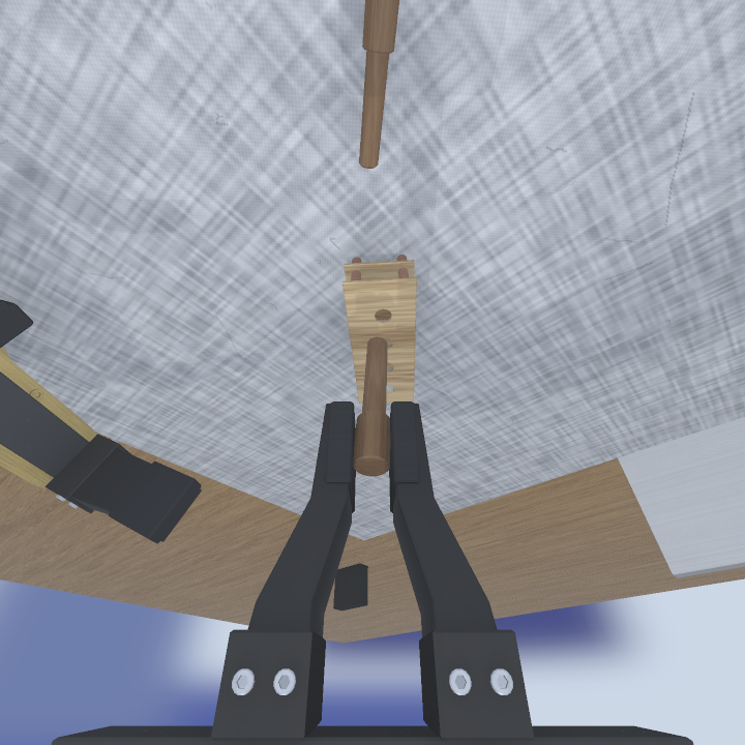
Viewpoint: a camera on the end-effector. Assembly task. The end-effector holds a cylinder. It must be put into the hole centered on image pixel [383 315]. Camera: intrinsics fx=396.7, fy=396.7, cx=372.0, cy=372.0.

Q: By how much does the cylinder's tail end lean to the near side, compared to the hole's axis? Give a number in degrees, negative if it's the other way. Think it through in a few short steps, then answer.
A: Leading end at (377, 343)
50 mm back along its center line: (371, 453)
If it were straight, that would be at (378, 457)
The difference has a component of 3.7 px to the near side
At about 1.74 px/mm, that's 3.7 / 1.74 = 2.1 mm
Its tail end leans asin(2.1 / 50) = 2° that way, so its leading end points to the far side
=> 2

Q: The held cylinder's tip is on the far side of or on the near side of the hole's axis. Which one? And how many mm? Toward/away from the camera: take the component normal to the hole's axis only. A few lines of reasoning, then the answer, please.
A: Leading end at (377, 343), hole at (383, 315)
Gap along the axis ≈ 39.8 mm
Pushed straight in, it lands at (376, 283)
Its miss has a component of 33.0 px to the near side
Scale that way ≈ 1.71 px/mm
Offset = 33.0 / 1.71 = 19.3 mm
=> 19.3 mm to the near side

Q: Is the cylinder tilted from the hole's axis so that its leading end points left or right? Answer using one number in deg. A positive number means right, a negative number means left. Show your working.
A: Leading end at (377, 343)
50 mm back along its center line: (371, 453)
If it were straight, that would be at (378, 457)
The difference has a component of 6.8 px left
At about 3.33 px/mm, that's 6.8 / 3.33 = 2.0 mm
Its tail end leans asin(2.0 / 50) = 2° that way, so its leading end points right
=> 2

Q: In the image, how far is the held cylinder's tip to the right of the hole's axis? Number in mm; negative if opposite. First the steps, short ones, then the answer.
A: Leading end at (377, 343), hole at (383, 315)
Gap along the axis ≈ 39.8 mm
Pushed straight in, it lands at (376, 283)
Its miss has a component of 5.7 px left
Scale that way ≈ 2.11 px/mm
Offset = 5.7 / 2.11 = 2.7 mm
=> -2.7
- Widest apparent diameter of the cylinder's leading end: 16 px
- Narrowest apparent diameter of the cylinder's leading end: 12 px
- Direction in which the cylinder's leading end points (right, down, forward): [0.04, -0.71, 0.70]
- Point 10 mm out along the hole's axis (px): (383, 329)
